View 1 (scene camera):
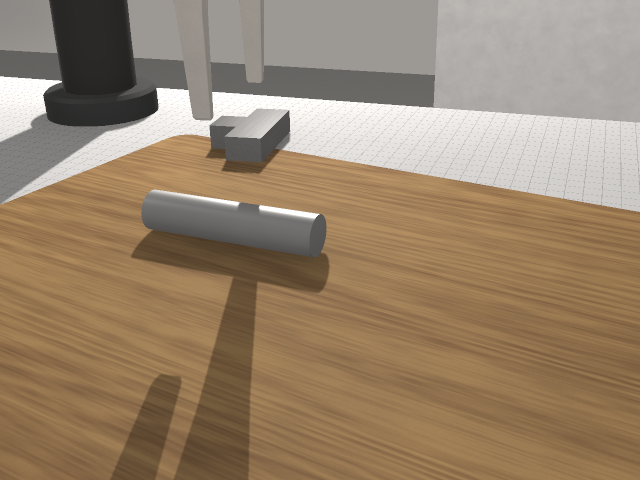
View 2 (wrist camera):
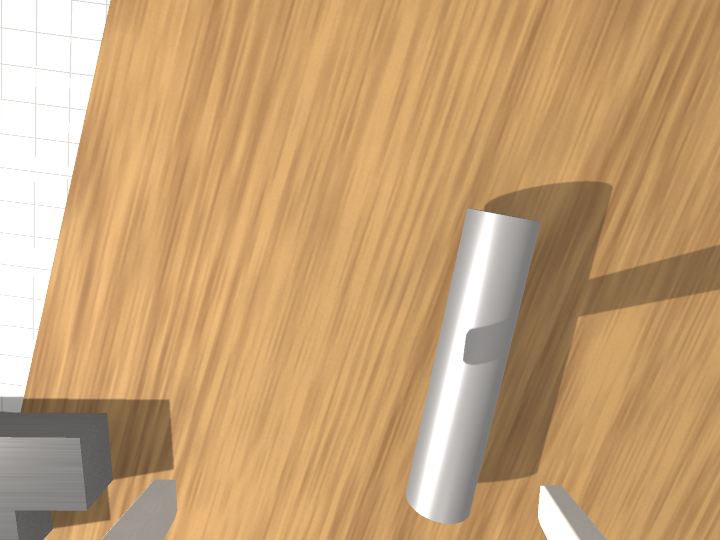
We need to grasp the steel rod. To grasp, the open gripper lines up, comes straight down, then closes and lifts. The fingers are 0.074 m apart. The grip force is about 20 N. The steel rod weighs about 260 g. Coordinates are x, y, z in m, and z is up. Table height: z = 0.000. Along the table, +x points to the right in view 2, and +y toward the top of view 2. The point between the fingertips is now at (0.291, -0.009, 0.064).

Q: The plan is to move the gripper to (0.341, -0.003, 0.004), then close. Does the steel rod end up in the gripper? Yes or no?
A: Yes
